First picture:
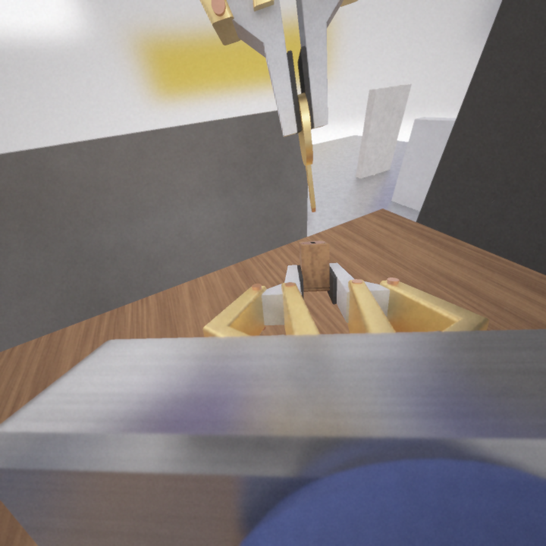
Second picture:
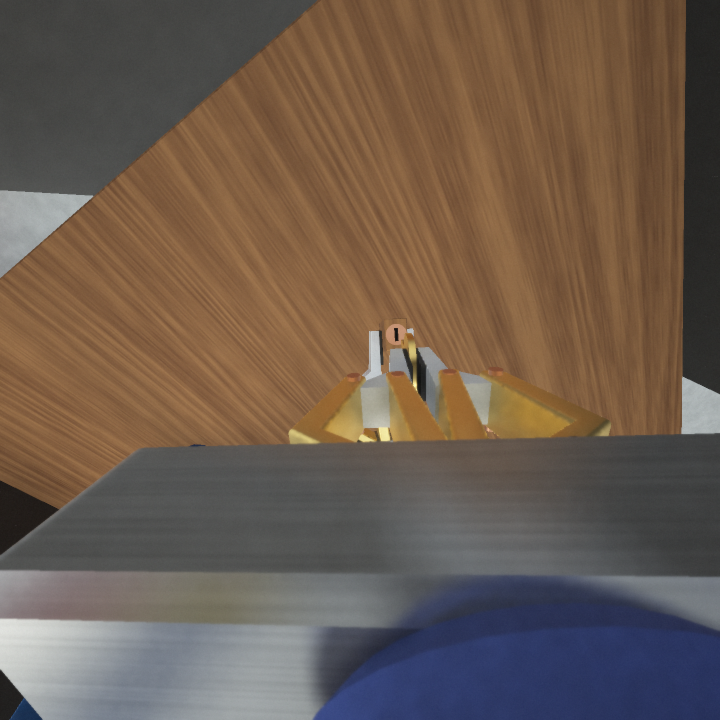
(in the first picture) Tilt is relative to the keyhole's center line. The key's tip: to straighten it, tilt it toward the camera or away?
Toward, by 18°.
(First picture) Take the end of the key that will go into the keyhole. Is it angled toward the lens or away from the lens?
Away from the lens
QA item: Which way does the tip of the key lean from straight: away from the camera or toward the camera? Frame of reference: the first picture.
The tip leans 18° away from the camera.
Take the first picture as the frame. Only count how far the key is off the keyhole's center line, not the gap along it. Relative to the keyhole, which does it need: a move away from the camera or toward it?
away
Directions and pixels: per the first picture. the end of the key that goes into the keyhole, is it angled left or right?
right
